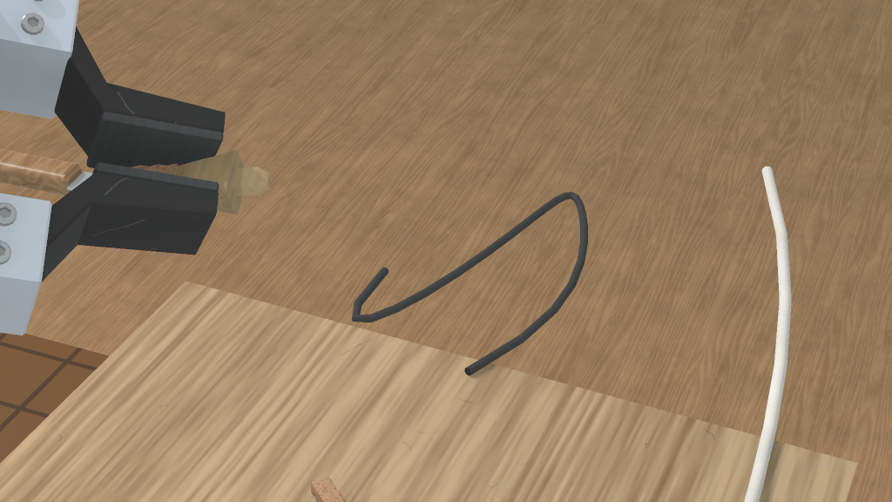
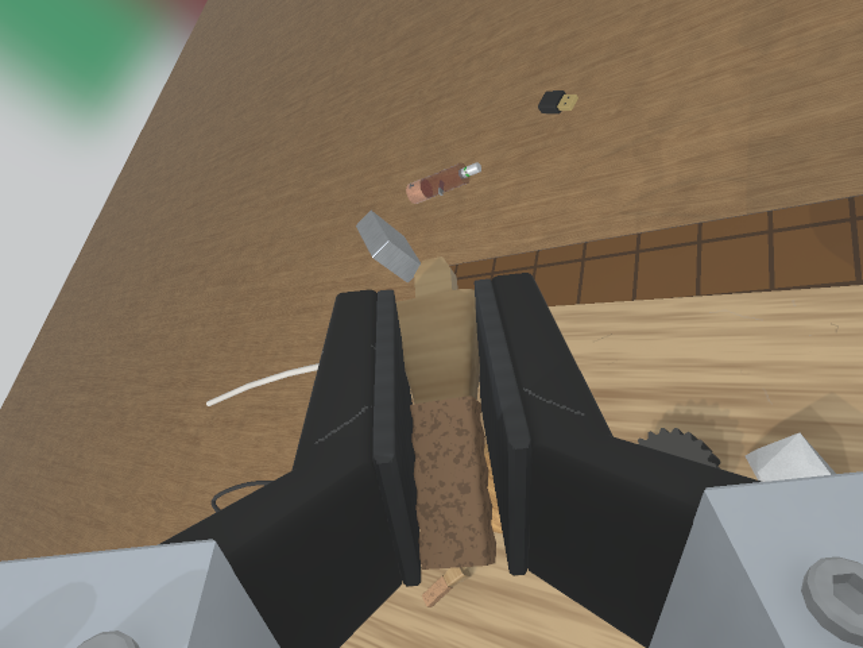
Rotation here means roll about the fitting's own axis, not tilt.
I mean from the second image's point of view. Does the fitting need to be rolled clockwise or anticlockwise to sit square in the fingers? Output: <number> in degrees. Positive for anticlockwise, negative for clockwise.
-16

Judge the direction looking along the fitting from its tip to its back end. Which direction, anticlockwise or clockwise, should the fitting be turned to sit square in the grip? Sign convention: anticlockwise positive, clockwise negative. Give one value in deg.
16

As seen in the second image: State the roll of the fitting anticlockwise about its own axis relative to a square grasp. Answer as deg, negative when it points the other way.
16

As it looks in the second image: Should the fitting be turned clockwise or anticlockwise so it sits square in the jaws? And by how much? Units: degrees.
Clockwise, 16°

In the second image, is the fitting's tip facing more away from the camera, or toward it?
Away
